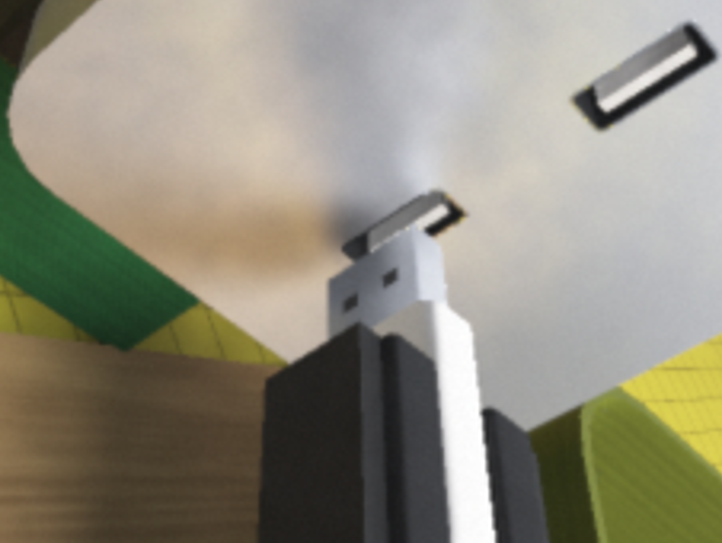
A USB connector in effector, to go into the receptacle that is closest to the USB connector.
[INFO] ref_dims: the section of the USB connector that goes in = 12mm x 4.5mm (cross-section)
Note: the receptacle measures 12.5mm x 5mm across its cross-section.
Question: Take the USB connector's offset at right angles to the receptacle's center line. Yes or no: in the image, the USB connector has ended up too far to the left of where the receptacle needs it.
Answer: Yes
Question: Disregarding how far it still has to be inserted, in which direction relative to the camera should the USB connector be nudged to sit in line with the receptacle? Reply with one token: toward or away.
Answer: toward
